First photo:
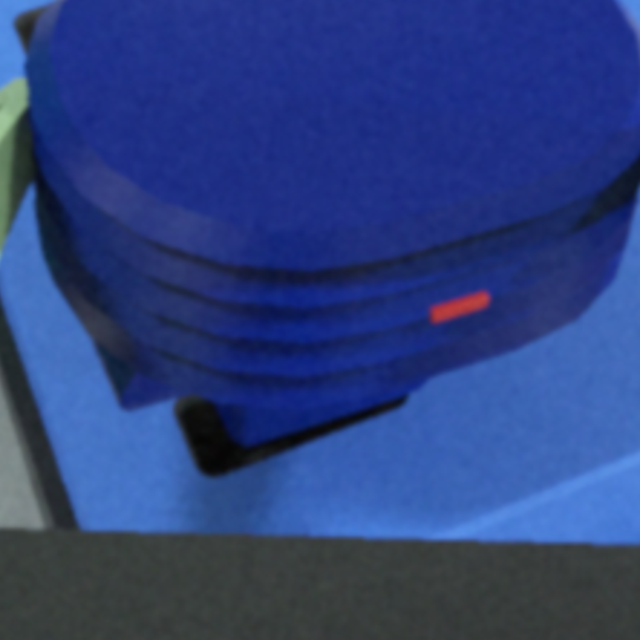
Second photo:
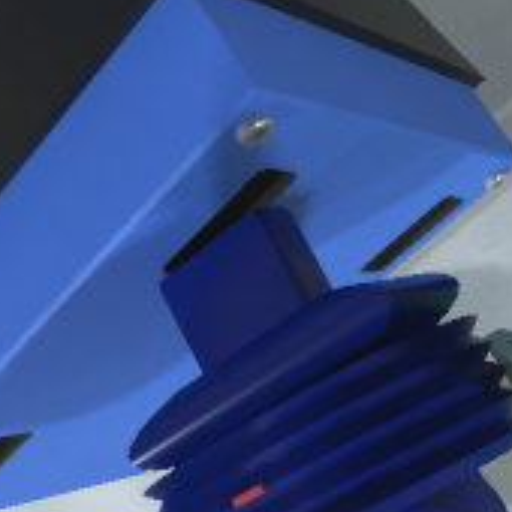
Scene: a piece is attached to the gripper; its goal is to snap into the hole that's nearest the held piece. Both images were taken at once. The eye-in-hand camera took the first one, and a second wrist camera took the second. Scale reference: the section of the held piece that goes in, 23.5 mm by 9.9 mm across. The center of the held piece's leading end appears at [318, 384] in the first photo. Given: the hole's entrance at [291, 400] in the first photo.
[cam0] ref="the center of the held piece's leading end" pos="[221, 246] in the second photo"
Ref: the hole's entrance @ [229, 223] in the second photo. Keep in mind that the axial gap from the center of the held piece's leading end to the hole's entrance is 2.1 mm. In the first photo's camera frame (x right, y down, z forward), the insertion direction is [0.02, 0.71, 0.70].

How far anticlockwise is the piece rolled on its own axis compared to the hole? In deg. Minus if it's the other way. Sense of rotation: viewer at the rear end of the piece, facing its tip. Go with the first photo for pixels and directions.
1
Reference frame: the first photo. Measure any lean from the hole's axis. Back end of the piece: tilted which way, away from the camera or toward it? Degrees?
Away from the camera, 6°
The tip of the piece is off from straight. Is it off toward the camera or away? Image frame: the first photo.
toward
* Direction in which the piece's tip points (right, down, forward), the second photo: [-0.46, -0.88, 0.11]
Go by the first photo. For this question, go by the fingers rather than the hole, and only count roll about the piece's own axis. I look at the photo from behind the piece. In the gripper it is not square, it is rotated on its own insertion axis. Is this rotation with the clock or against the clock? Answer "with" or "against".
against
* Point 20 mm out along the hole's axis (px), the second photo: [294, 327]
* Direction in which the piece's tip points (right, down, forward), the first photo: [-0.06, 0.78, 0.62]
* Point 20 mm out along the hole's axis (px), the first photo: [284, 291]
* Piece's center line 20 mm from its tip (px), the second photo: [280, 357]
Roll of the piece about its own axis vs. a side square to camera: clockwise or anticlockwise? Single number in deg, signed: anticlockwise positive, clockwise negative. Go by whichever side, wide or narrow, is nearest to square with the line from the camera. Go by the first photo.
28
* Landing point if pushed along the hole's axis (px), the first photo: [318, 395]
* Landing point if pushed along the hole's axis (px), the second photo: [214, 235]
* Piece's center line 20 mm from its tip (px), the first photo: [329, 257]
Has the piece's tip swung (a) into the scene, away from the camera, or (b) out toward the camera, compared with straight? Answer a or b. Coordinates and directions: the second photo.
b
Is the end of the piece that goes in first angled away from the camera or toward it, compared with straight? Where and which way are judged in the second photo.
toward
